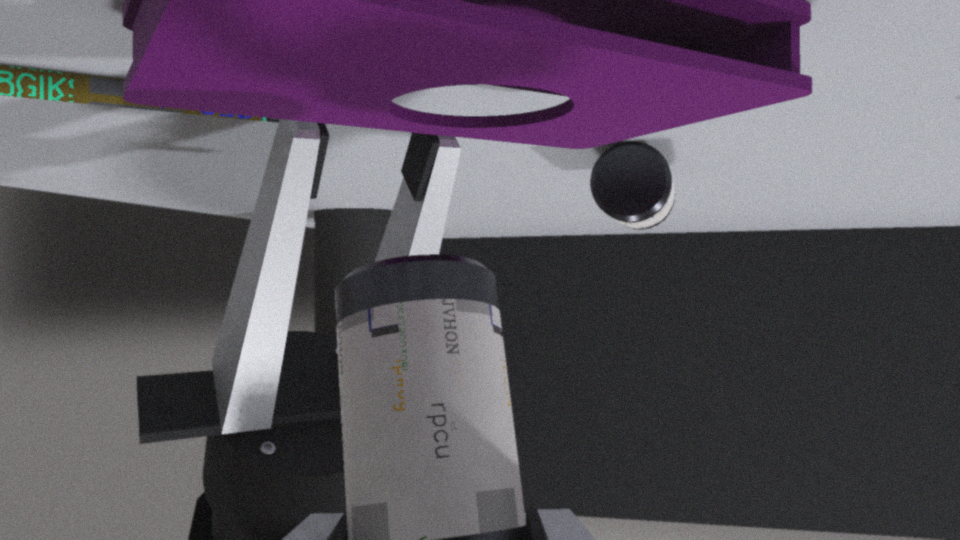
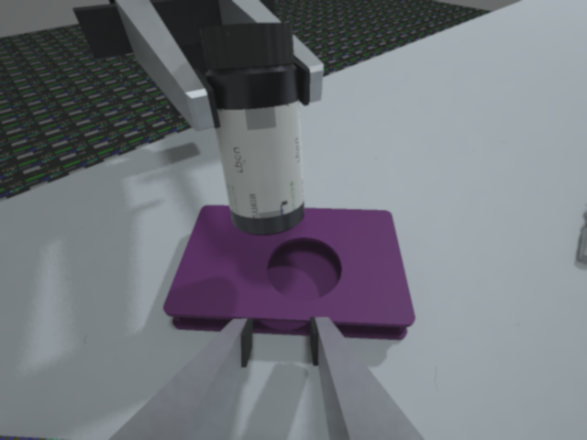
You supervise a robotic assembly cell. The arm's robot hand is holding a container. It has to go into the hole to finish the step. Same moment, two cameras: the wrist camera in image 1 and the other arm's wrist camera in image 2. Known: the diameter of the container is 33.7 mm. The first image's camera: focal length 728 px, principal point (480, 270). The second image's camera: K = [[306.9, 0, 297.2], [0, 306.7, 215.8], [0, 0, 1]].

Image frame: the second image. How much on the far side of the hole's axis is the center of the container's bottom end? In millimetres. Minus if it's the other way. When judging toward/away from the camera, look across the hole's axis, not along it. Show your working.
The second image: leading end at (269, 218), hole at (304, 266)
The first image: leading end at (415, 277), hole at (480, 109)
Let g be the gap along the axis, d the offset away from the second image's camera, and s the offset to the right in the second image
s ≈ -16.6 mm
In the second image it looks 21.7 mm out along the axis: 0.57 g + 0.82 d + 0.07 s = 21.7
In the first image it looks 34.8 mm out along the axis: 0.97 g - 0.2 d + 0.1 s = 34.8
Solving: g = 37.9 mm, d = 1.5 mm
So: 1.5

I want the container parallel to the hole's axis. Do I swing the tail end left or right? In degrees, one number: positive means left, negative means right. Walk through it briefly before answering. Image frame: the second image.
Leading end at (269, 218)
50 mm back along its center line: (255, 106)
If it were straight, that would be at (258, 120)
The difference has a component of 4.4 px left
At about 2.7 px/mm, that's 4.4 / 2.7 = 1.6 mm
Its tail end leans asin(1.6 / 50) = 2° that way, so its leading end points right
So: -2

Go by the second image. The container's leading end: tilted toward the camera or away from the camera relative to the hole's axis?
toward
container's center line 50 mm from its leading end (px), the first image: (437, 525)
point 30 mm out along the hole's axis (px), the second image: (304, 230)
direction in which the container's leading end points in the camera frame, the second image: [0.06, 0.88, 0.47]
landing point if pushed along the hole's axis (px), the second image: (274, 265)
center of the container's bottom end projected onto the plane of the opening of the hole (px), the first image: (413, 100)

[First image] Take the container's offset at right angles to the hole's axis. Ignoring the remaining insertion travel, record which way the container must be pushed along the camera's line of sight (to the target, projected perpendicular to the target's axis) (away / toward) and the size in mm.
Away, 7.8 mm

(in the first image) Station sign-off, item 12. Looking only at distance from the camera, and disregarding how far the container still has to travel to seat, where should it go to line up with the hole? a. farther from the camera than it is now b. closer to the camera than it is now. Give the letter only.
a

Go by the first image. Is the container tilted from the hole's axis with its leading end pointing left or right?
left
